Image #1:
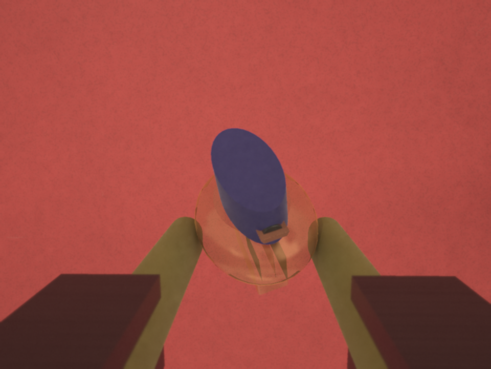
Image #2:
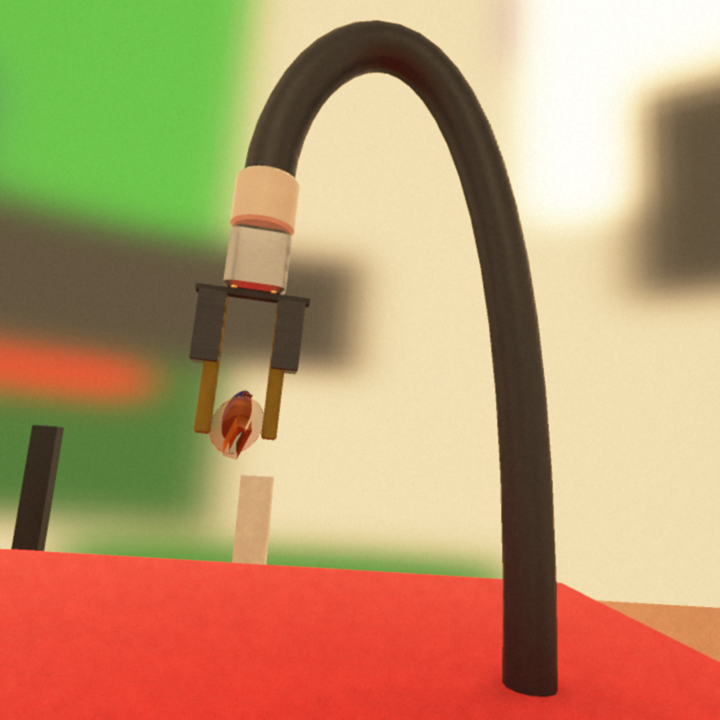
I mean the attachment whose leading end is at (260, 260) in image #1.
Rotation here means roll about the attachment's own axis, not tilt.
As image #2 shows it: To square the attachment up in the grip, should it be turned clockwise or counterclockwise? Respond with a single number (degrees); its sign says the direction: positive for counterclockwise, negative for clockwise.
19
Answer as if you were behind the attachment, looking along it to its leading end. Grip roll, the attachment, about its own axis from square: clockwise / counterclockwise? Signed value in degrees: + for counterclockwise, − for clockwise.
19
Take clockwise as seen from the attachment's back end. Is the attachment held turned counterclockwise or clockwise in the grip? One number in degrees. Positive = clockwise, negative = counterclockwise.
-19
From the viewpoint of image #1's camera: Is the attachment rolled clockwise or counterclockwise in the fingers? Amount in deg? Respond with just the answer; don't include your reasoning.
19° counterclockwise
